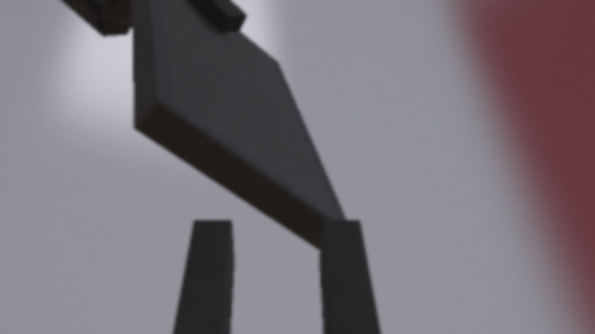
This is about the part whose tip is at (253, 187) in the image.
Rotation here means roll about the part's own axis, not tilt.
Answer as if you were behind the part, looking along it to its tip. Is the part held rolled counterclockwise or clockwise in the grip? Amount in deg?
17.0° counterclockwise
